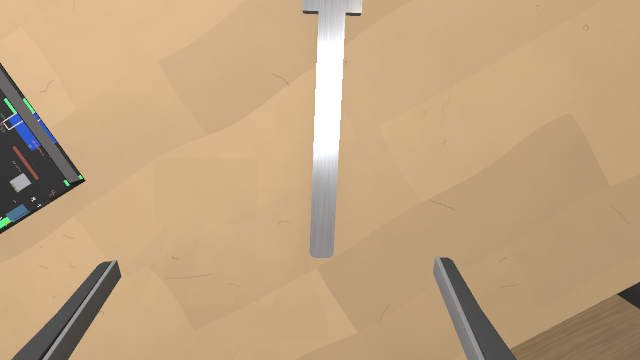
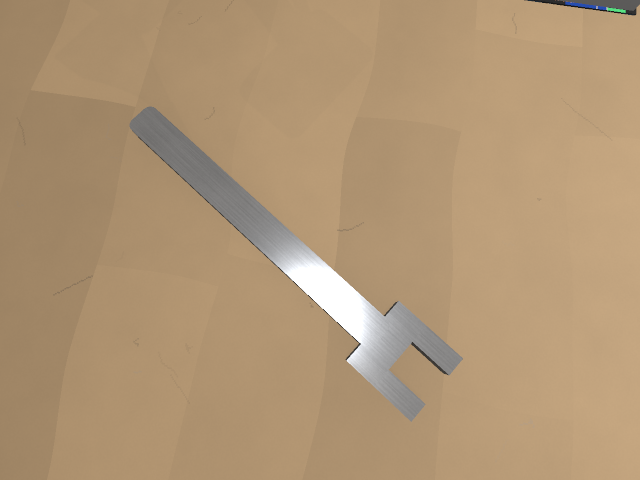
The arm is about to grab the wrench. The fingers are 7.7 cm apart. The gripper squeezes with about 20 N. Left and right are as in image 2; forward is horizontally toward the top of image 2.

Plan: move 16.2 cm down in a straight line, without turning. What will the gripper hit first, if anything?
Nothing
